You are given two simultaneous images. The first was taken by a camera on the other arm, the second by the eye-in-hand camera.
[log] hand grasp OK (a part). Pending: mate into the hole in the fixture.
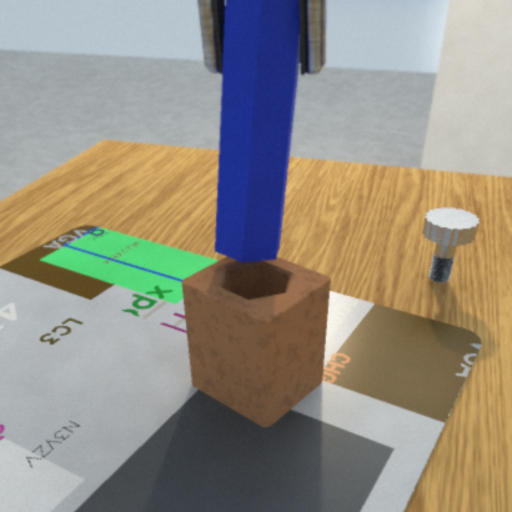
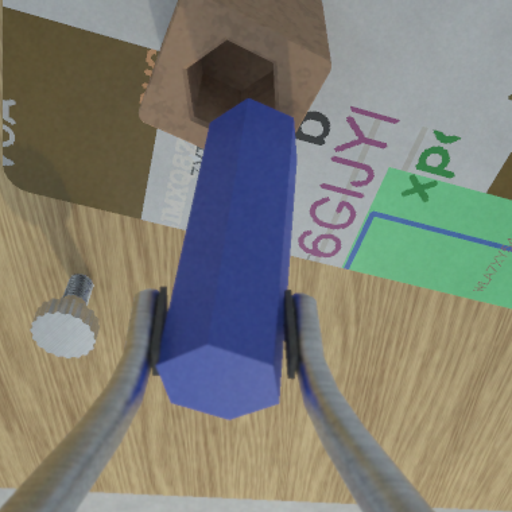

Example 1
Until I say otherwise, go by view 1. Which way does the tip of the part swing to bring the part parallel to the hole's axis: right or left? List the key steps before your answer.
Tip at (247, 249)
50 mm back along its center line: (260, 87)
If it were straight, that would be at (244, 90)
The difference has a component of 15.4 px right
At about 3.42 px/mm, that's 15.4 / 3.42 = 4.5 mm
Its tail end leans asin(4.5 / 50) = 5° that way, so its tip points left
Final answer: right

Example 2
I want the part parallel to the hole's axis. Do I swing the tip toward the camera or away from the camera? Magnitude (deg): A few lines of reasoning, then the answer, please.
If it were straight, the part would be seen about 64° from end-on
It's seen about 70° from end-on
Its tail end leans 70 - 64 = 6° away from the camera, so its tip points toward the camera
Final answer: away, 6 degrees

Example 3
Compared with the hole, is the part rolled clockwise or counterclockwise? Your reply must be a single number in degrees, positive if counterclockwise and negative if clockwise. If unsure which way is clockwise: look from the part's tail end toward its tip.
2

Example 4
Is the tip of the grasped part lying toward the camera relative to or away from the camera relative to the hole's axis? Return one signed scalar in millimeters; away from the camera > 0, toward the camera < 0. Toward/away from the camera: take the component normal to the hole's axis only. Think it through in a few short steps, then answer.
View 1: tip at (247, 249), hole at (256, 279)
View 2: tip at (254, 141), hole at (231, 92)
Let g be the gap along the axis, d the offset away from view 1's camera, and s the offset to the right in view 1
s ≈ -2.7 mm
In view 1 it looks 10.2 mm out along the axis: 0.87 g + 0.49 d = 10.2
In view 2 it looks 10.7 mm out along the axis: 0.4 g + 0.84 d + 0.37 s = 10.7
Solving: g = 5.3 mm, d = 11.4 mm
Final answer: 11.4
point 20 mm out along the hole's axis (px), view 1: (255, 222)
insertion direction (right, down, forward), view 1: [0.01, 0.78, 0.63]
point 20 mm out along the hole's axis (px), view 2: (227, 130)
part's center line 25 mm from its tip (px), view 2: (245, 206)
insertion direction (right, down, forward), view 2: [0.03, -0.70, 0.71]
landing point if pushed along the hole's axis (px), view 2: (254, 131)
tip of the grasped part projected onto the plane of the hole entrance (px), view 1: (248, 263)
